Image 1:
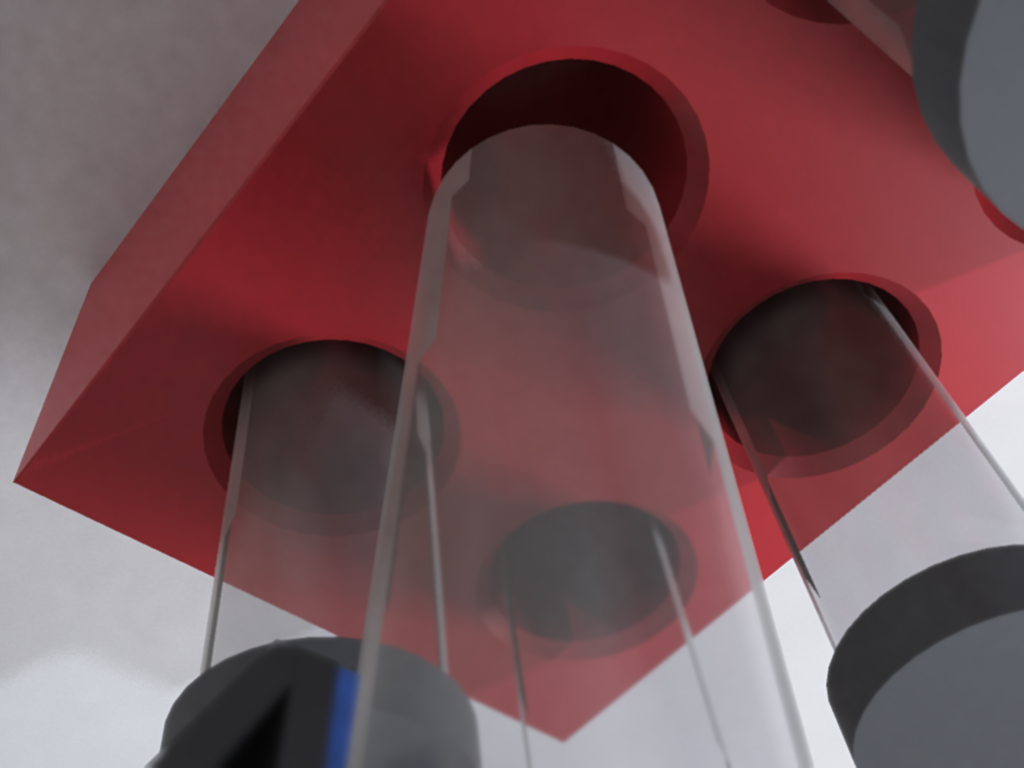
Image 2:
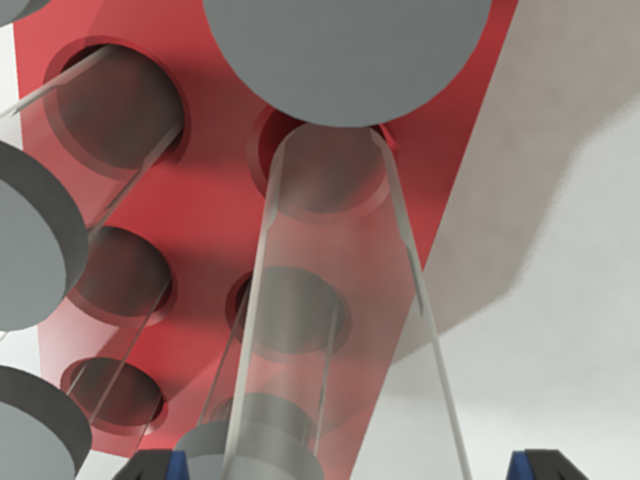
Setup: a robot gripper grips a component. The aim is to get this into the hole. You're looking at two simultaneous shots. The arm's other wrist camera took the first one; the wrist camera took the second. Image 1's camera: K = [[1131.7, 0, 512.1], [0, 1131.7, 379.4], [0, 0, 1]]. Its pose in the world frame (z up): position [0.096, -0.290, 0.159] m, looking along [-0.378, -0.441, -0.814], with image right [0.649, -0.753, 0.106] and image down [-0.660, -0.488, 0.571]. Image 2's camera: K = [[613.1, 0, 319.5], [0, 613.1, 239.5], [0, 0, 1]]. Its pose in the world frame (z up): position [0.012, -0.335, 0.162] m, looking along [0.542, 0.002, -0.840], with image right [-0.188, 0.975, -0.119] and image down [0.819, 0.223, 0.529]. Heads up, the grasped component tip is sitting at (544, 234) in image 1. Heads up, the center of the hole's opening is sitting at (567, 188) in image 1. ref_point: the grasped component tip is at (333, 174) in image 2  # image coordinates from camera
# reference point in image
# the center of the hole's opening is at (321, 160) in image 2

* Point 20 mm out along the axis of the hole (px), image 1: (598, 280)
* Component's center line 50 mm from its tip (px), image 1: (563, 566)
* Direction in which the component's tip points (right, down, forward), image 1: [0.00, -0.53, 0.85]
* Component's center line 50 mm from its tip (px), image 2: (340, 359)
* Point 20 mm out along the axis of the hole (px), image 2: (308, 207)
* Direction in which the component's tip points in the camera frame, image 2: [0.00, -0.53, 0.85]
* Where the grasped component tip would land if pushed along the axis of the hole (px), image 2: (338, 152)
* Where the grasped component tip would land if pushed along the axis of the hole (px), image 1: (532, 189)
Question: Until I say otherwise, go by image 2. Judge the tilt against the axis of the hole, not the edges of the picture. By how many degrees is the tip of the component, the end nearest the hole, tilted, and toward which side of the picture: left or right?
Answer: 6.6° to the left
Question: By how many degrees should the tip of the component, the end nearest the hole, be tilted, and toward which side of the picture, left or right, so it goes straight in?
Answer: 6.6° to the right
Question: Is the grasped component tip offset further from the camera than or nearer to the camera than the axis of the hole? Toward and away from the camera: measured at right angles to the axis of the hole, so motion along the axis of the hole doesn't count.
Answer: Nearer
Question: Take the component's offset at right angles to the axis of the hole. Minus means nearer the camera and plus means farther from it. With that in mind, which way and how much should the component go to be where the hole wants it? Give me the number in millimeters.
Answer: +3 mm
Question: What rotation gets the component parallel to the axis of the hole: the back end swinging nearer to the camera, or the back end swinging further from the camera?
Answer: Further
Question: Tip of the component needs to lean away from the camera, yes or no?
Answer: No
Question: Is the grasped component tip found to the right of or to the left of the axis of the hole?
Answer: Right
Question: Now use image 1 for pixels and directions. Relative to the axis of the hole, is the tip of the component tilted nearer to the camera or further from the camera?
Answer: Further
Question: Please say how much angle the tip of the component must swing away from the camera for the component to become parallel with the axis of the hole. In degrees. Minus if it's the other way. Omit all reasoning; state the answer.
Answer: -4.8
